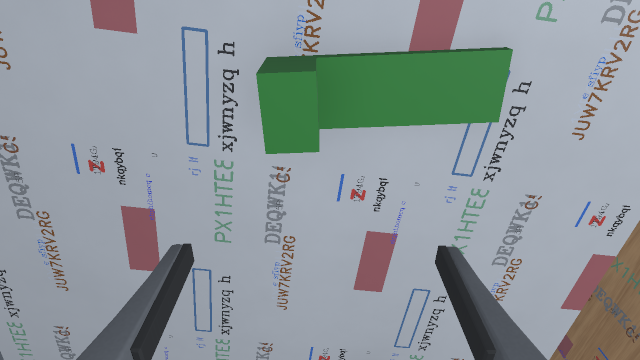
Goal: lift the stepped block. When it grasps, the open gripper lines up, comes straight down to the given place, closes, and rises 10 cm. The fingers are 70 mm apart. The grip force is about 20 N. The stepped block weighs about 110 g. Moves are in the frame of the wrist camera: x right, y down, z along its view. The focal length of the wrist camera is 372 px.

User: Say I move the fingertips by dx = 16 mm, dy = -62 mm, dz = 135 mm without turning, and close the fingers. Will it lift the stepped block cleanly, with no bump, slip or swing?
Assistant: No.

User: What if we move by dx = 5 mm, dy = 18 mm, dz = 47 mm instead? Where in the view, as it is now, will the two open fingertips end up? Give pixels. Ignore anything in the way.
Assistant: (244, 273) and (413, 274)

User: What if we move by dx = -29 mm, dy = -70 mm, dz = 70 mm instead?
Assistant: (181, 76) and (328, 78)

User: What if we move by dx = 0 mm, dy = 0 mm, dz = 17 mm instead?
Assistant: (210, 241) and (420, 242)

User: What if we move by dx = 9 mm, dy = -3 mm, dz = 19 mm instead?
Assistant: (240, 231) and (445, 233)

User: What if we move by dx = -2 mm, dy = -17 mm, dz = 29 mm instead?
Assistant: (213, 190) and (405, 191)

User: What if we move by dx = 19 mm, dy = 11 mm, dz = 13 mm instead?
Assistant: (267, 277) and (483, 279)

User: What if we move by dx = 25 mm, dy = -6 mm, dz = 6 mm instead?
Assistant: (282, 227) and (511, 229)
